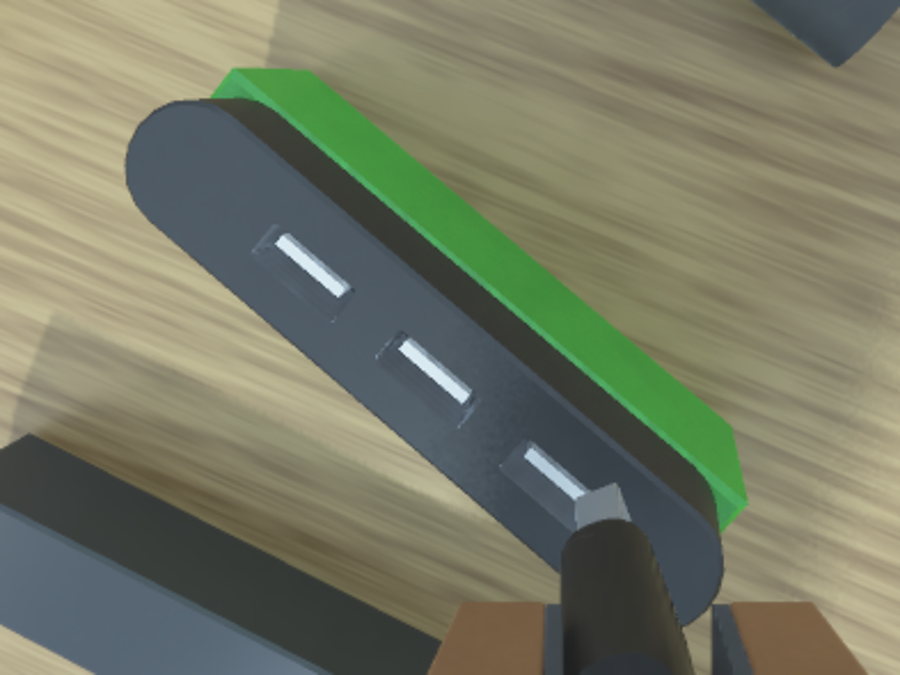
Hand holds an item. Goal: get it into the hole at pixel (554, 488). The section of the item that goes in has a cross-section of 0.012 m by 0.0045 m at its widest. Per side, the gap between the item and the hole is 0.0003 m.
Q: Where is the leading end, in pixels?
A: (616, 545)

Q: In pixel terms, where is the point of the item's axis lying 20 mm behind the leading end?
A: (631, 657)

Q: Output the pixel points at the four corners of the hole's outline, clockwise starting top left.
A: (525, 436), (610, 508), (582, 540), (497, 468)

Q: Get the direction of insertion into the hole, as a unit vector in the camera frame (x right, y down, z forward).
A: [0.10, -0.06, 0.99]

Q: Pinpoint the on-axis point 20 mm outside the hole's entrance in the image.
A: (529, 583)

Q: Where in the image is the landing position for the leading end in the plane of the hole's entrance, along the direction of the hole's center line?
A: (620, 495)

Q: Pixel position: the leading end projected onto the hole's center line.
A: (541, 537)

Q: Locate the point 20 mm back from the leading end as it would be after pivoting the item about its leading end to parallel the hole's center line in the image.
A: (605, 671)

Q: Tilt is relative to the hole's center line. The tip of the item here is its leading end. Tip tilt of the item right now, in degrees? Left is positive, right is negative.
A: +5°

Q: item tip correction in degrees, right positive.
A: 5

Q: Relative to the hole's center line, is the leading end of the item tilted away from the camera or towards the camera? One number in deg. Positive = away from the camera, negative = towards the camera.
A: 4

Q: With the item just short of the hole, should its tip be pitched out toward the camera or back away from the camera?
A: Out toward the camera

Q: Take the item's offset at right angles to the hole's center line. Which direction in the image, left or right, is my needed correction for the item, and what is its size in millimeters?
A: Left, 7.5 mm

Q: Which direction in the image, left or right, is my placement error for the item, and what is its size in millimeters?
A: Right, 7.5 mm

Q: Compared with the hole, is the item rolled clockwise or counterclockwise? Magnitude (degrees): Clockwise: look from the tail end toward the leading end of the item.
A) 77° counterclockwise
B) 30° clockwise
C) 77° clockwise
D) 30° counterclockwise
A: B
